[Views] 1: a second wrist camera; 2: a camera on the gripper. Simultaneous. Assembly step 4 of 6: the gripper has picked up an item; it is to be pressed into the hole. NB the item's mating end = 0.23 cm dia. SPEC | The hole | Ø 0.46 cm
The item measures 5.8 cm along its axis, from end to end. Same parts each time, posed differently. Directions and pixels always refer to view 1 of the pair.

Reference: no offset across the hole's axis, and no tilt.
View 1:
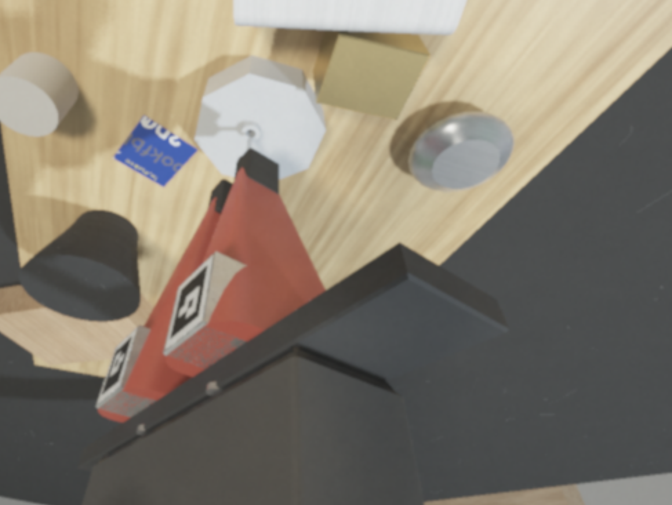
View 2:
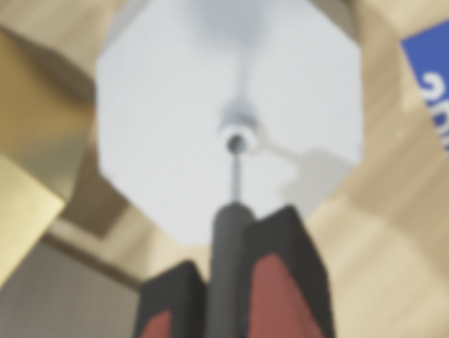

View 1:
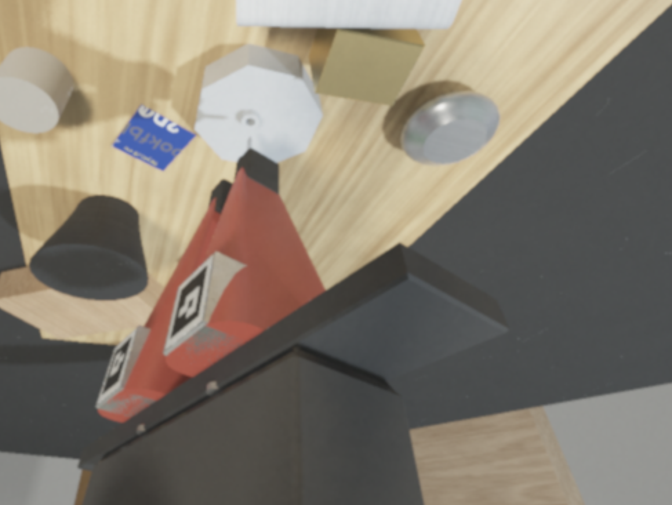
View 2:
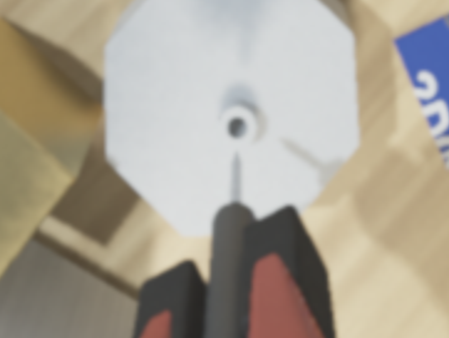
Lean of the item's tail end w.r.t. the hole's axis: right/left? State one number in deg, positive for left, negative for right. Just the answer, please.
4
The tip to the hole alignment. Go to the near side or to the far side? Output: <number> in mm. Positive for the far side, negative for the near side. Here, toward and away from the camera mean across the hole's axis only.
-0.2
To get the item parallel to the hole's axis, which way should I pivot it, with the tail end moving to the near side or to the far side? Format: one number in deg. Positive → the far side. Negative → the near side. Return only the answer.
6

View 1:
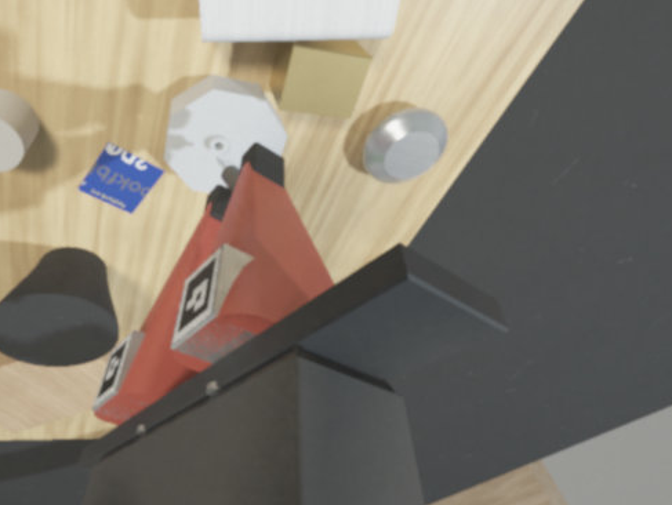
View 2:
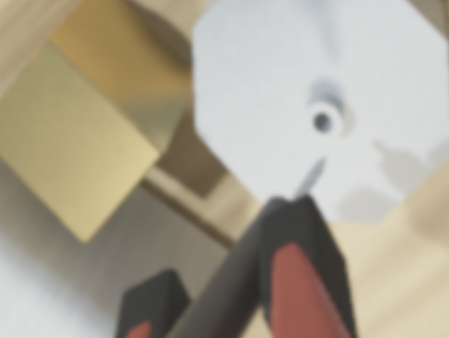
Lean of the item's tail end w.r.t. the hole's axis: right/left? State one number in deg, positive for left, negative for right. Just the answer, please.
-16
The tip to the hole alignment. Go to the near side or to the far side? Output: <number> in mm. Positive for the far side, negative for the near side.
-0.1
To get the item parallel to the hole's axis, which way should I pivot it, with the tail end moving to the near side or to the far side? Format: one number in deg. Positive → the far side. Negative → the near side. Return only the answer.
8

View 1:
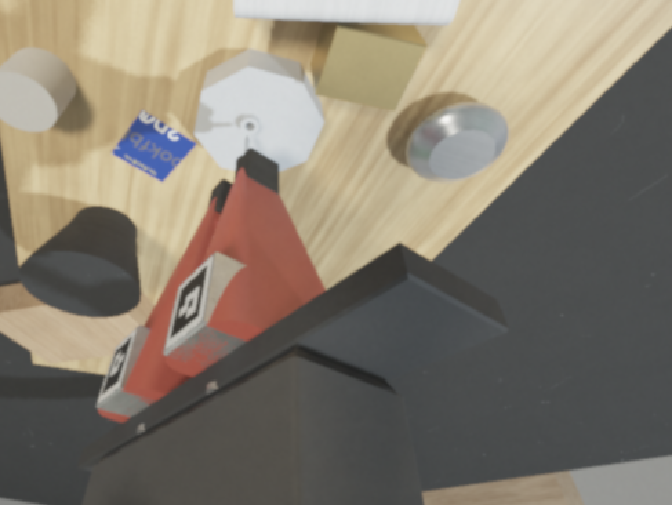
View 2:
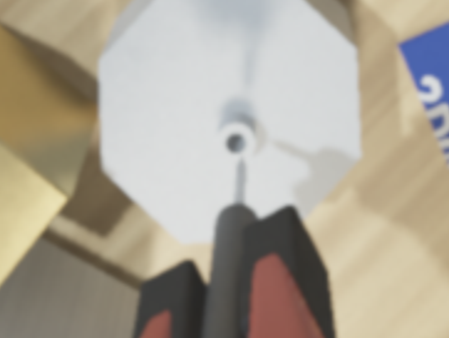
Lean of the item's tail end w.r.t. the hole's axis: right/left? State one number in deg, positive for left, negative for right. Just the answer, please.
-2
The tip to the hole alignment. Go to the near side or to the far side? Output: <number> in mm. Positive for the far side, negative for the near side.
-1.4
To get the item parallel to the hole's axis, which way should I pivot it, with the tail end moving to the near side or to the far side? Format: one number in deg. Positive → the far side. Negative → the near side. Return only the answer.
0

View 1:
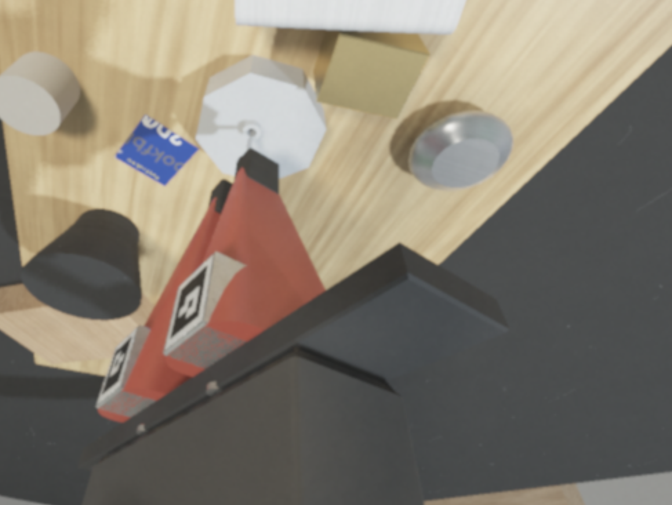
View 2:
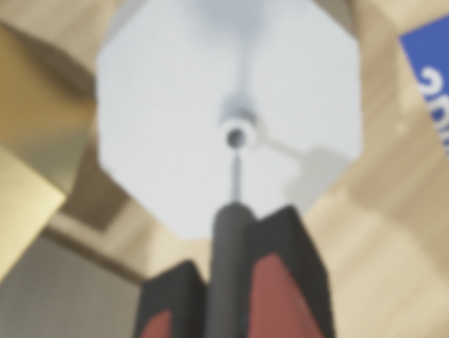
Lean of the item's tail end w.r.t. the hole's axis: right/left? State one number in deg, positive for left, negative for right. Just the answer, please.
0
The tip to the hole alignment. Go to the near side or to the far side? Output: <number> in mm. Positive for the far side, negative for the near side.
0.2
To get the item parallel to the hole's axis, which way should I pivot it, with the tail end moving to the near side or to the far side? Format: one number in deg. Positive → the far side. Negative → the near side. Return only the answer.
0
